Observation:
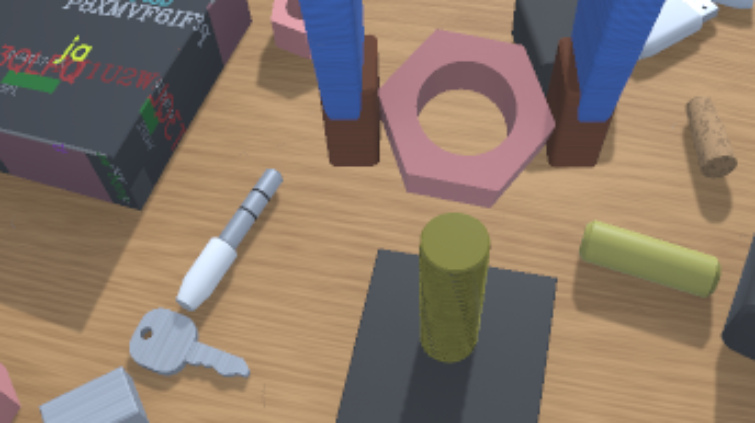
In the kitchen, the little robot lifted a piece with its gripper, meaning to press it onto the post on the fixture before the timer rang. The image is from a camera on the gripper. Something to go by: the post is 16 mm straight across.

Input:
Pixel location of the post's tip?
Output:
(455, 240)
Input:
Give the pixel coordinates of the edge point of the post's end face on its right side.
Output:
(488, 242)
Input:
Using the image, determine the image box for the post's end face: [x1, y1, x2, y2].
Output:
[421, 212, 488, 269]
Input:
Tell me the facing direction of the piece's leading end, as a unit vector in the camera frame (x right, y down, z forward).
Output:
[0.00, 0.12, 0.99]
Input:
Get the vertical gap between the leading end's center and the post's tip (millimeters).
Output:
37.6 mm
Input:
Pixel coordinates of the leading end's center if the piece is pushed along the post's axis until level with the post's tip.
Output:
(455, 240)
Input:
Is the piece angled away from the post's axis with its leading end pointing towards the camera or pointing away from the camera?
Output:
away
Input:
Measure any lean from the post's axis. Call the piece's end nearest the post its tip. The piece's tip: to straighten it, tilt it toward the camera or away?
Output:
Toward, by 21°.
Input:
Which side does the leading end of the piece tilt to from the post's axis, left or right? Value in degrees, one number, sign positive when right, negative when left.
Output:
-3
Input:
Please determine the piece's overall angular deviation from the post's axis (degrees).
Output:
21°
